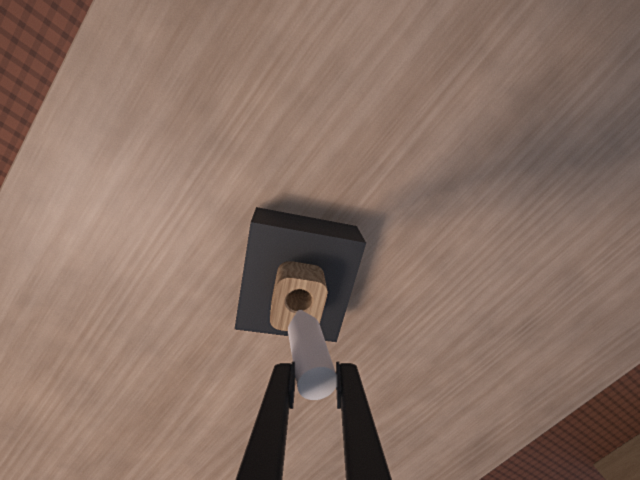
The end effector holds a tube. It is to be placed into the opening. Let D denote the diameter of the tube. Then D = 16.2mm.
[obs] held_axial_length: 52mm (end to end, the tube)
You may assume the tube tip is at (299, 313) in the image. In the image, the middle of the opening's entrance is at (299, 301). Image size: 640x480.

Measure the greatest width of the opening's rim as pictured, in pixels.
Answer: 26 px

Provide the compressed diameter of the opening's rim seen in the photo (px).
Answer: 22 px

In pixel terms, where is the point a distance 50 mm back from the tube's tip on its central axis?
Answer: (316, 379)

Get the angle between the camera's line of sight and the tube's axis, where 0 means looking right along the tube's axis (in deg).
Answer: 33 degrees

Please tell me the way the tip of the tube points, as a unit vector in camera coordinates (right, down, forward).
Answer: [-0.19, -0.32, 0.93]

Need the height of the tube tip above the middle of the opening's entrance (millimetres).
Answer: 37 mm

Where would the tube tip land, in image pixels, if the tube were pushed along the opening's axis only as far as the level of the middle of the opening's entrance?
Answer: (298, 279)

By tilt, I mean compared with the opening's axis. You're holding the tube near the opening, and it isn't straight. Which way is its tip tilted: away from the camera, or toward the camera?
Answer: away

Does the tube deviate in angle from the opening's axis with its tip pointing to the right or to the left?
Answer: Left

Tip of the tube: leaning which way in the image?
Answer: Left

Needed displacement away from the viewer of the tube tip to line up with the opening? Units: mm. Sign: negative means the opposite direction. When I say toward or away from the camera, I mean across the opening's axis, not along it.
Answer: 17

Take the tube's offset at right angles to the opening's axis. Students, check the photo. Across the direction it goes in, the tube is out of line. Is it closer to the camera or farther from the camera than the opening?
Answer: Closer
